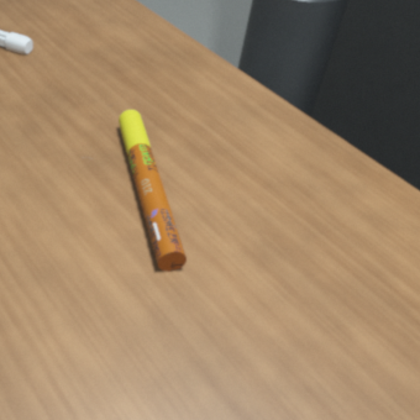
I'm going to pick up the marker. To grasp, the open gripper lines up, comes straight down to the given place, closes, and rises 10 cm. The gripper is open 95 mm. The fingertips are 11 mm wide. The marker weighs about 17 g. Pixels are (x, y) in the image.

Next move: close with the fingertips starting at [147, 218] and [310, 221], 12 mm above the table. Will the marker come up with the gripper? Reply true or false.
false
